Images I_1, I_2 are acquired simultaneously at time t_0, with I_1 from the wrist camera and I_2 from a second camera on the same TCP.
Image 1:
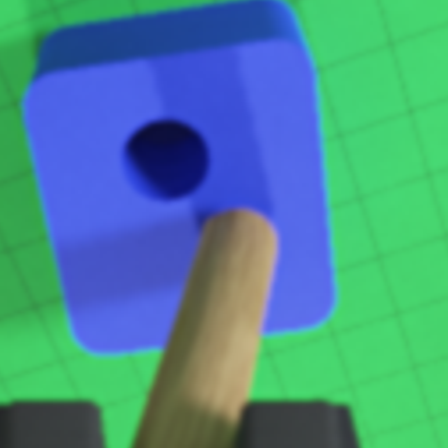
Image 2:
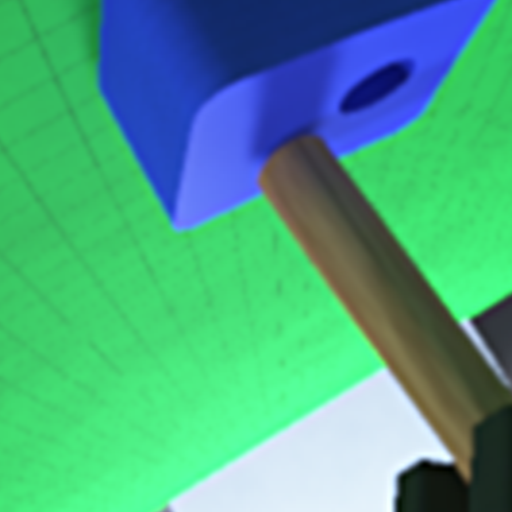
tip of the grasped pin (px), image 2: [291, 163]
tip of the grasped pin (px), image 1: [238, 243]
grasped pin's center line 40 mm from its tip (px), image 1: [194, 410]
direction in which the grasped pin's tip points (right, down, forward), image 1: [0.17, -0.49, 0.85]
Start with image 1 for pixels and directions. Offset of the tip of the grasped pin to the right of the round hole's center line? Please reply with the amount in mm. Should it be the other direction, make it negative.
8.7
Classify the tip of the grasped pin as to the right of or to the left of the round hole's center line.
right
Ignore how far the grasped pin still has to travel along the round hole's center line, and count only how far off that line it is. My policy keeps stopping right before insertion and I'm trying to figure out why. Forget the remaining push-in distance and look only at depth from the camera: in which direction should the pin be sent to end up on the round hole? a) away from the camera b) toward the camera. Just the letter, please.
b
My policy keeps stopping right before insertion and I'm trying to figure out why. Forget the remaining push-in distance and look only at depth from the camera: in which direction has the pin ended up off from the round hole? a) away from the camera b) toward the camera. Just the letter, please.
a
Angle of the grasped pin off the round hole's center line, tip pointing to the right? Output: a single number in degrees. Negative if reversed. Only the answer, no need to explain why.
10
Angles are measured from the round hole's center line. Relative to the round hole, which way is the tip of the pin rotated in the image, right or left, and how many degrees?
Right, 10 degrees
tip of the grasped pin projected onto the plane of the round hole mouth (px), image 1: [237, 237]
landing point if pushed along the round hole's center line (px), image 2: [283, 150]
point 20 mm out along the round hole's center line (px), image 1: [166, 223]
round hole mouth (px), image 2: [377, 86]
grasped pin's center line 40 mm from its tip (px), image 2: [473, 413]
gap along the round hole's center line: 2.0 mm
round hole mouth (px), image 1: [165, 160]
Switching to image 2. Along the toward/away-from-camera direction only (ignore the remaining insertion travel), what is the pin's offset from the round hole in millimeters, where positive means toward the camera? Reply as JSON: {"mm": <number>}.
{"mm": -1.7}
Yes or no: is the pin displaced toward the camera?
No
